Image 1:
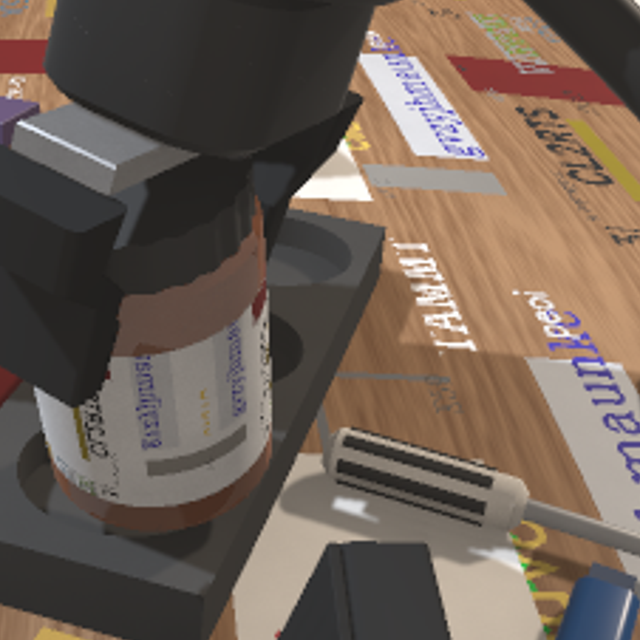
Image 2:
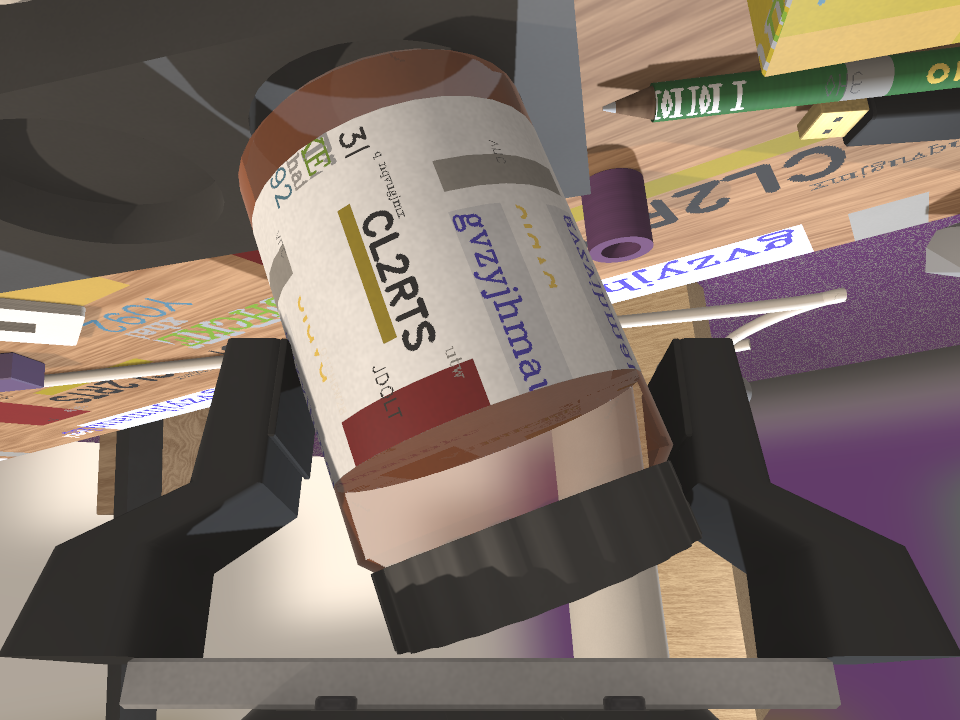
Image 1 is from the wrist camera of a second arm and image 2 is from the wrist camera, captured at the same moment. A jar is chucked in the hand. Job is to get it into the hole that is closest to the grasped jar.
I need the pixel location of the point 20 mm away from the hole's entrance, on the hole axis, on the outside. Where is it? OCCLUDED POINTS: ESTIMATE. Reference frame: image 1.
(128, 400)
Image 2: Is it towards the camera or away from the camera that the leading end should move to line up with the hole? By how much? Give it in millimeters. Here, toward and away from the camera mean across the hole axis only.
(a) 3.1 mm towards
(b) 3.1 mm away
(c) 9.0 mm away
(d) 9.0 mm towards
c
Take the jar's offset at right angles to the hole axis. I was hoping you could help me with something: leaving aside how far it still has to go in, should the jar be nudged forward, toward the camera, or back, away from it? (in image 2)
back
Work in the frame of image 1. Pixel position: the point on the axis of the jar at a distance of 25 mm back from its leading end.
(152, 376)
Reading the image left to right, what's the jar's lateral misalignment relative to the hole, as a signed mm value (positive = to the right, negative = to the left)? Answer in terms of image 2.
-1.8 mm
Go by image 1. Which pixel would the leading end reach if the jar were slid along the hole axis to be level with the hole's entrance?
(160, 478)
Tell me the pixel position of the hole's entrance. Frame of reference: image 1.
(126, 467)
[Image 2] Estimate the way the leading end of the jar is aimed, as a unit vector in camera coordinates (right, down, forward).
[-0.35, -0.91, 0.23]
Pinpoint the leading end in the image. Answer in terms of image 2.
(382, 149)
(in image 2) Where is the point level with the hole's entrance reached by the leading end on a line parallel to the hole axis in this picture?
(380, 107)
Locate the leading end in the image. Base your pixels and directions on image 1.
(161, 448)
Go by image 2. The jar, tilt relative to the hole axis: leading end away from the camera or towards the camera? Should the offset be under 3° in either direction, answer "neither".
neither
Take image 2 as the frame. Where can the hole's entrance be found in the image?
(391, 134)
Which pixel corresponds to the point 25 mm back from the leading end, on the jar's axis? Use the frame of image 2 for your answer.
(426, 266)
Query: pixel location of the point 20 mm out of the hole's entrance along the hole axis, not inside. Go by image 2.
(396, 225)
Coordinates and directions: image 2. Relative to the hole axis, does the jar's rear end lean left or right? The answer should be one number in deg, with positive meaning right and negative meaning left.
15
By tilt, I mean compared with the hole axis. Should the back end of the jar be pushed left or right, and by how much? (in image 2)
Left, 15°
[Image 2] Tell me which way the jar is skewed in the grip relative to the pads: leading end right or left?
Left
